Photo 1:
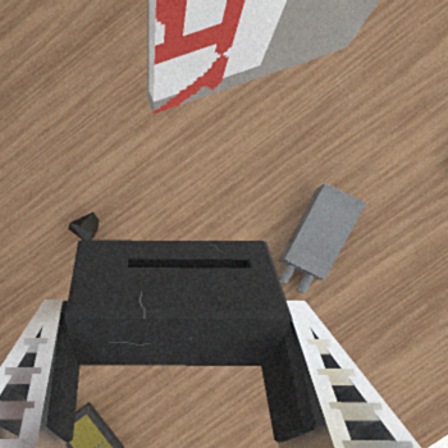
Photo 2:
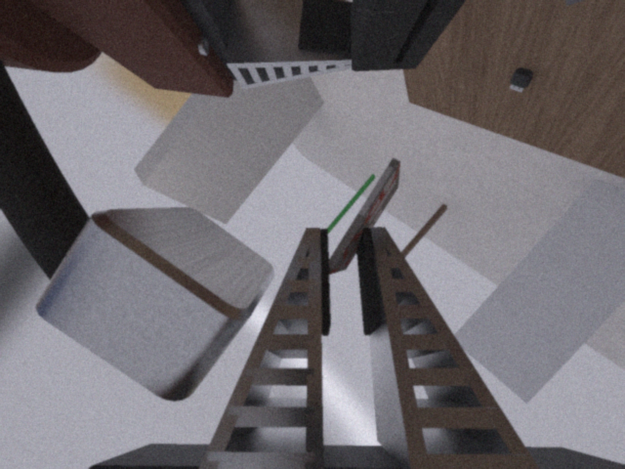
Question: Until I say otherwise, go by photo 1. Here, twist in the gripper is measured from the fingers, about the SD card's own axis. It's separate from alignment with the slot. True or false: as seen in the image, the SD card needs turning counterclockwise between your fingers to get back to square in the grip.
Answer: False
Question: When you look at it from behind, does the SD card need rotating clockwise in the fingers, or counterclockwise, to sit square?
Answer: clockwise
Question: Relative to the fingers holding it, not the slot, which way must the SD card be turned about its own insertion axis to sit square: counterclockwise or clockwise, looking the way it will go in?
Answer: Clockwise
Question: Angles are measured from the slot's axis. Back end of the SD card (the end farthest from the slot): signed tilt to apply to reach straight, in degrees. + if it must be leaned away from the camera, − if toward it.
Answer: 33°
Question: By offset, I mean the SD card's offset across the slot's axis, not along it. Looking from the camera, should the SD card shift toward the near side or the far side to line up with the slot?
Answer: Far side
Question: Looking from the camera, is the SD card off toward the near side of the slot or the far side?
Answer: Near side
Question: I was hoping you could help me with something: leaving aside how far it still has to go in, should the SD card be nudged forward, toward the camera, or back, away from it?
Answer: back
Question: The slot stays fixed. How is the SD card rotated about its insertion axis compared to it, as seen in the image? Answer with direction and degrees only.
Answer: counterclockwise 19 degrees
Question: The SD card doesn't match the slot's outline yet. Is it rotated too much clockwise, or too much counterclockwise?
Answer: It's rotated too much counterclockwise.
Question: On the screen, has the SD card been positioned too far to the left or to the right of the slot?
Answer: It has been positioned too far to the right.
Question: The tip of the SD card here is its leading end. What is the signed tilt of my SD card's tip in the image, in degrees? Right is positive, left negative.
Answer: -6°
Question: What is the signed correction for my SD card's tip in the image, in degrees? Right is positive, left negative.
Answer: 6°
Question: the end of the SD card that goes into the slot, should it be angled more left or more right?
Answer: right
